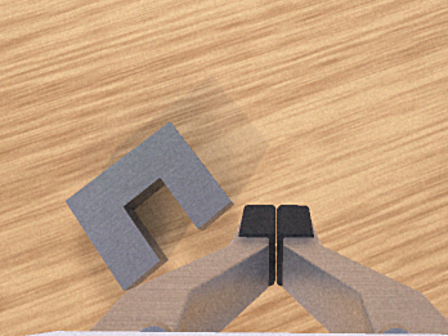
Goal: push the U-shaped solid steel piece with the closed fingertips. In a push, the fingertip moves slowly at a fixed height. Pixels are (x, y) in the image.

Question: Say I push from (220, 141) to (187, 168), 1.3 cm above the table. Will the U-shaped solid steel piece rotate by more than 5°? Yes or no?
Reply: No
